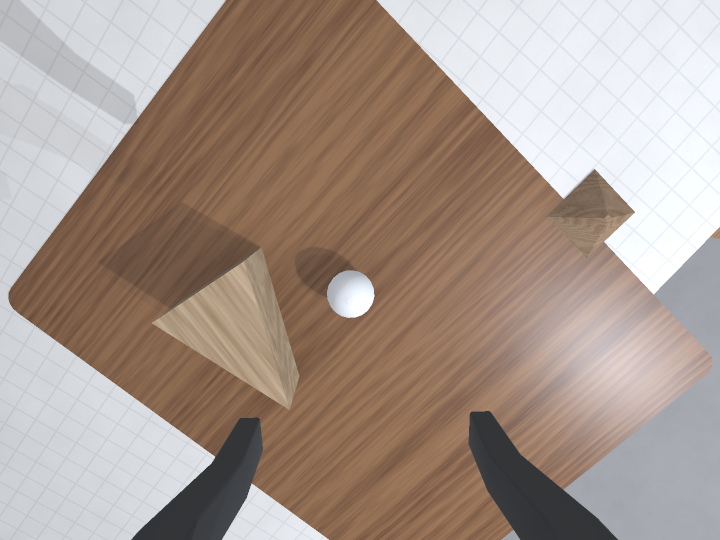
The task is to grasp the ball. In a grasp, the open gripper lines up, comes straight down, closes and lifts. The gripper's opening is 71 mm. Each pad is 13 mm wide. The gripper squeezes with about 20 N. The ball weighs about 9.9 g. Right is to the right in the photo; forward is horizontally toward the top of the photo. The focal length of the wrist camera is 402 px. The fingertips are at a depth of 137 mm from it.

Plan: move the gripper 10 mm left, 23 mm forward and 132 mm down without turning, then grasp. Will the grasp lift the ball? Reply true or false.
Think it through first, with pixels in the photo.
Open fingertips: [291, 273] and [401, 270]
Their height above the table: 22 mm
Way in: clear.
The fingers overlap it by 5 mm from their tips.
They only catch its edge, so the first finger pushes it aside.
Answer: false

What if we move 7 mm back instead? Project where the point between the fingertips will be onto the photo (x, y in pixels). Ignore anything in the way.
[365, 450]

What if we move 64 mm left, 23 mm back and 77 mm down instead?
[245, 378]

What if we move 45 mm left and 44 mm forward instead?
[221, 309]

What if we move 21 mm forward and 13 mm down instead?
[364, 356]

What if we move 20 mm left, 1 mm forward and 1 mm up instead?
[307, 430]

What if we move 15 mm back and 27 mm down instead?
[364, 421]
